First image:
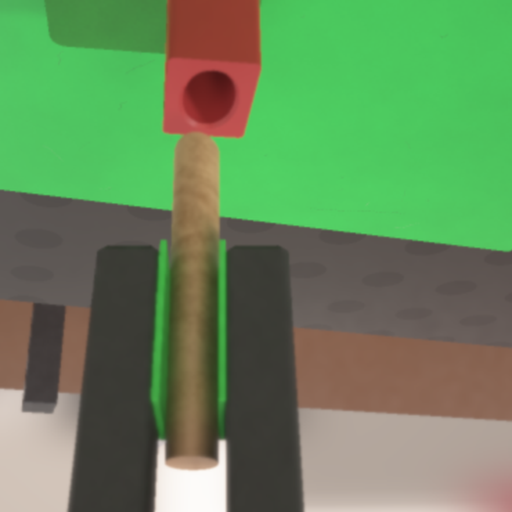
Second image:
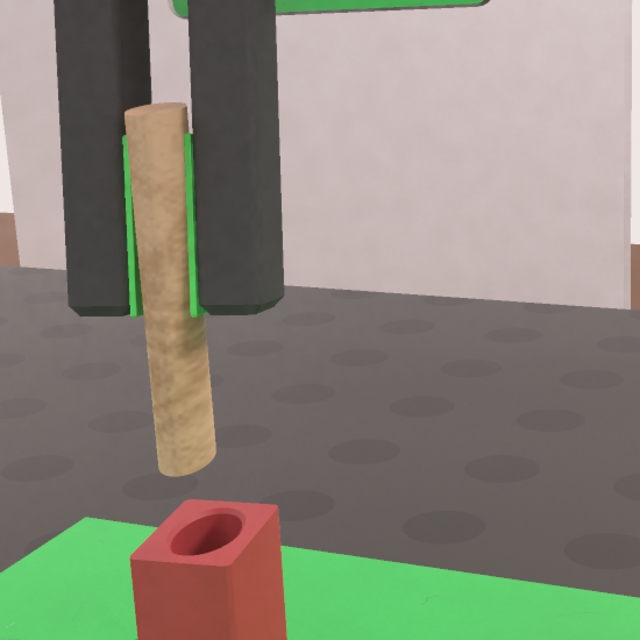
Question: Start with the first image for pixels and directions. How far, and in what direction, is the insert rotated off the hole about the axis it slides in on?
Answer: 7 degrees counterclockwise

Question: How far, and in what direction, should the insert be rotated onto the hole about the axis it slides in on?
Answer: 7 degrees clockwise

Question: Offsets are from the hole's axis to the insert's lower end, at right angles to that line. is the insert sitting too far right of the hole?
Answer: no
